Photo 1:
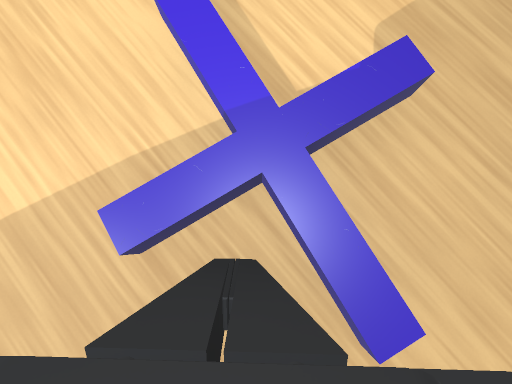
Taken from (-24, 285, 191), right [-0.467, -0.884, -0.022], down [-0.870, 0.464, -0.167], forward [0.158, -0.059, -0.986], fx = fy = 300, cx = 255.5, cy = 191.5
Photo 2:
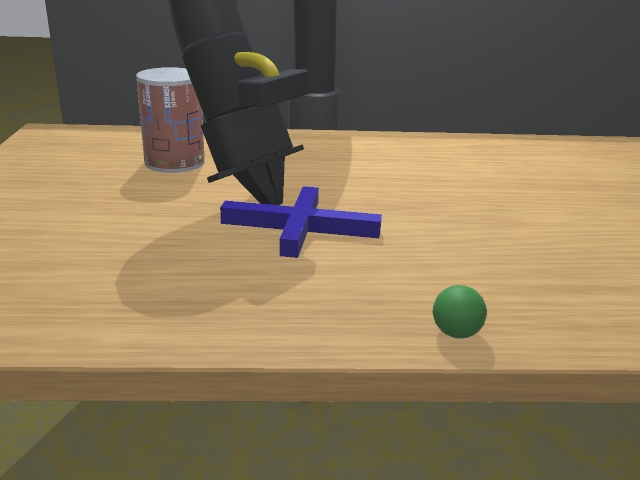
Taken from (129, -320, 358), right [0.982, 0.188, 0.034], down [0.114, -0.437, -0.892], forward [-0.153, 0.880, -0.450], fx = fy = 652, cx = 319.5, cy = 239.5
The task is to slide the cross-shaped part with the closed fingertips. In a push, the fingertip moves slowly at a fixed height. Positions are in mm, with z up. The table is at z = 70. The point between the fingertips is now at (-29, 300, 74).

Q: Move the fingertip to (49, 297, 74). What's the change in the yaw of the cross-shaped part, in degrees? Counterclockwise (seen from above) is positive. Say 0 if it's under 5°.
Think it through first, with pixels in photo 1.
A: The push goes from (235, 272) to (155, 99).
In photo 1, it goes mostly up.
The center of mass is at (270, 147). Projected to the push's height, it's at (269, 151).
The push's line passes left of the center of mass.
Pushing up, left of the center of mass, turns it clockwise.
Answer: -42
